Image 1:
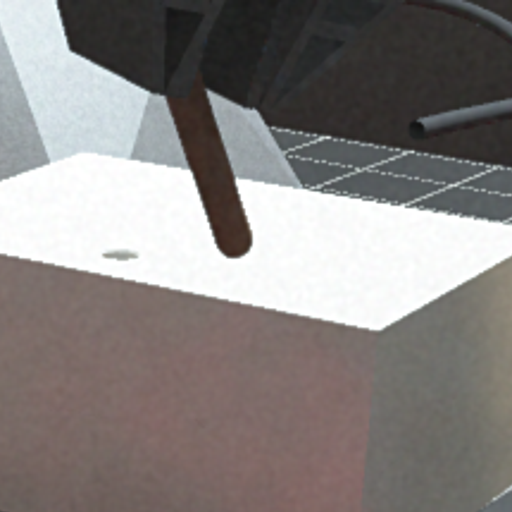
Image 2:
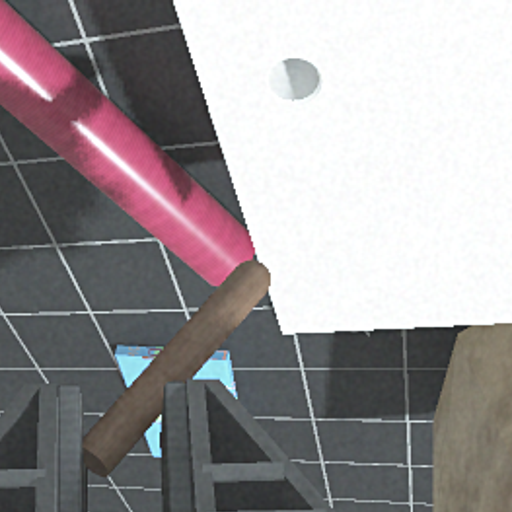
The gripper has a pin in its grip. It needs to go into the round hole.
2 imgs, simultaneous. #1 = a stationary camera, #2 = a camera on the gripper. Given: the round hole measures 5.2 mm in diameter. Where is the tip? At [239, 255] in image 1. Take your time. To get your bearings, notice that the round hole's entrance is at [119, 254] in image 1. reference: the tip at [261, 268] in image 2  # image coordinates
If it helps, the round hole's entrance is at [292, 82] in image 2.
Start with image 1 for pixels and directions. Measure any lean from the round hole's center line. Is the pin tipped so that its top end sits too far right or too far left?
left
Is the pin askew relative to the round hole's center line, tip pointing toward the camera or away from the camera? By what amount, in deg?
17° away
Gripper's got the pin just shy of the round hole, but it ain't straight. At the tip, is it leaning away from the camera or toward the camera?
Away
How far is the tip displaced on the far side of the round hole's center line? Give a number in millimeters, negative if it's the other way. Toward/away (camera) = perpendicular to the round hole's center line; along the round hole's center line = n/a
-16.8
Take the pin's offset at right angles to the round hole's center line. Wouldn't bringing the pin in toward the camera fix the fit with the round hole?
No
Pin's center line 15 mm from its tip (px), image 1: [206, 156]
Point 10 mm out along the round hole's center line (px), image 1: [123, 181]
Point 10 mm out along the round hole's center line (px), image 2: [280, 153]
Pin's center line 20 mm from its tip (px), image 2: [165, 377]
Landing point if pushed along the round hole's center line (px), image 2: [267, 235]
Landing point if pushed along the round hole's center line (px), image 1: [236, 295]
